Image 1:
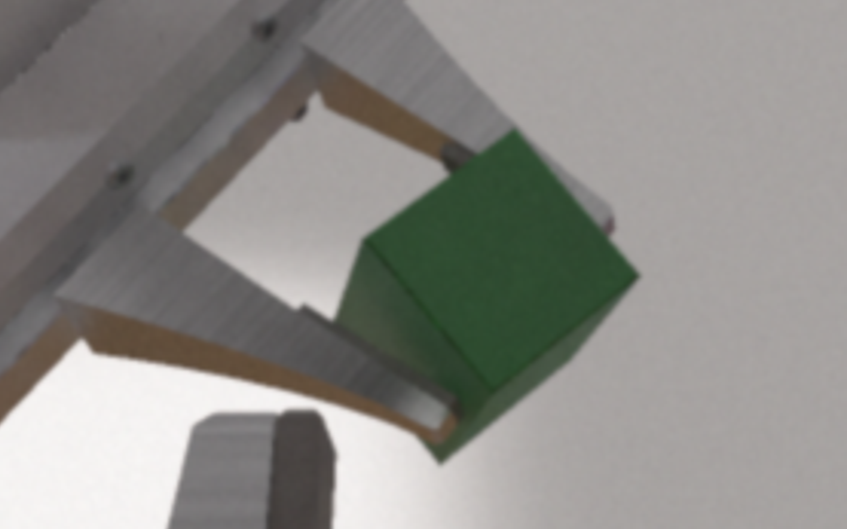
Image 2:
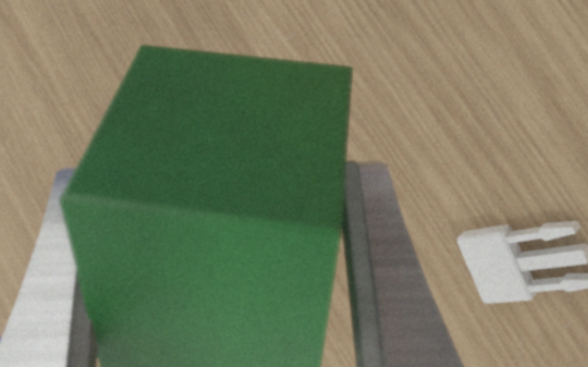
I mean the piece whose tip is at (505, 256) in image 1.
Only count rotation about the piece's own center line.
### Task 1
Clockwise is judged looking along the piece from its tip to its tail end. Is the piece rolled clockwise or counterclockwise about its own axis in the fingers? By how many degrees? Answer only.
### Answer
clockwise, 12 deg

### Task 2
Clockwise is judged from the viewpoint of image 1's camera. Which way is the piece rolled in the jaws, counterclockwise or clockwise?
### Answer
clockwise

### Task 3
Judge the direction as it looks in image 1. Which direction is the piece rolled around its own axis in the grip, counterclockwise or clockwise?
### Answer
clockwise

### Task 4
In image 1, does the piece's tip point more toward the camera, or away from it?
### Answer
toward
